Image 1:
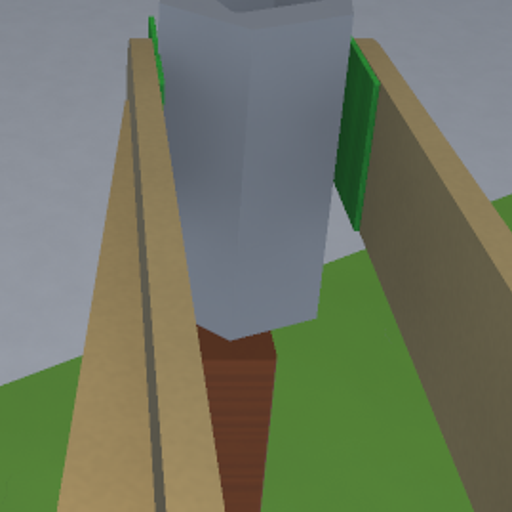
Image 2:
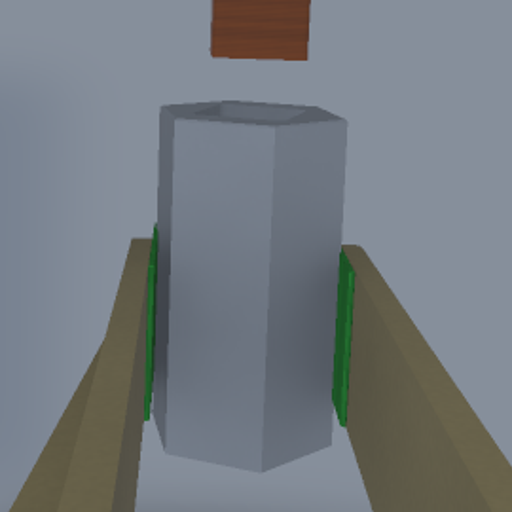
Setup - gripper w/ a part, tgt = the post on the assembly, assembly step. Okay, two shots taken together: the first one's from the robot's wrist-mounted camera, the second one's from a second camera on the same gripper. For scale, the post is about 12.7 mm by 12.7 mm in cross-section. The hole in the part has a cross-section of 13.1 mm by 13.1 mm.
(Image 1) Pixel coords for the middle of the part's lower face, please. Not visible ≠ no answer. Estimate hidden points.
(234, 282)
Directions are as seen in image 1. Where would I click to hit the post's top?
(229, 332)
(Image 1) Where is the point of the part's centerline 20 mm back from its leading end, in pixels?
(243, 166)
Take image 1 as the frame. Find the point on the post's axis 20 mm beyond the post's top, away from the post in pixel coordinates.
(238, 220)
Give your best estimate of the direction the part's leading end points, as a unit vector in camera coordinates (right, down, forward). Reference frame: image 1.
[0.01, 0.89, 0.46]
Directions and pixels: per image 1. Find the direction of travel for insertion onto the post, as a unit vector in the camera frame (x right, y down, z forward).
[0.00, 0.89, 0.45]
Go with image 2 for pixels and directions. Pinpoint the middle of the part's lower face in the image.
(250, 112)
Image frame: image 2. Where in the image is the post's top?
(256, 55)
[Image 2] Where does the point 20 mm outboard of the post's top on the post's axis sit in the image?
(250, 197)
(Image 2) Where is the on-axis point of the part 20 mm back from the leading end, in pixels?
(245, 251)
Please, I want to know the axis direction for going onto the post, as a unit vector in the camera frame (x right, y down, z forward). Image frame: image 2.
[0.03, -0.99, -0.14]
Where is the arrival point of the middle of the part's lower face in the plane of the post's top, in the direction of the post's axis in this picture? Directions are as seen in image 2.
(253, 54)
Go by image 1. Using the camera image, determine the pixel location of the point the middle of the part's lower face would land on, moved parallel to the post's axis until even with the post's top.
(230, 326)
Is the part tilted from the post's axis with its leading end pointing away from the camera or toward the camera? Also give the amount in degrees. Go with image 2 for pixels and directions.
1 degree away
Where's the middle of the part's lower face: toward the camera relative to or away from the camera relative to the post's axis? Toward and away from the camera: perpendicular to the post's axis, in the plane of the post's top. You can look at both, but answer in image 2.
Away
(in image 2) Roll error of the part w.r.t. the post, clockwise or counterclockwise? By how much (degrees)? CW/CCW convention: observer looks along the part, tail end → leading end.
20 degrees counterclockwise
